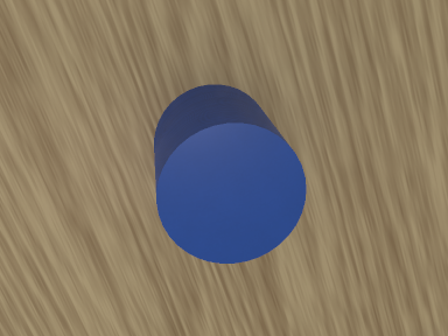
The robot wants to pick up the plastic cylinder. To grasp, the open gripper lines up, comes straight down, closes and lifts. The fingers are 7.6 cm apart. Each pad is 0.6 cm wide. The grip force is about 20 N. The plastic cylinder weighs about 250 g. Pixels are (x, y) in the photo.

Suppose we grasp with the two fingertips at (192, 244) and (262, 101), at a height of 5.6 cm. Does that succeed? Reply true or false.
true
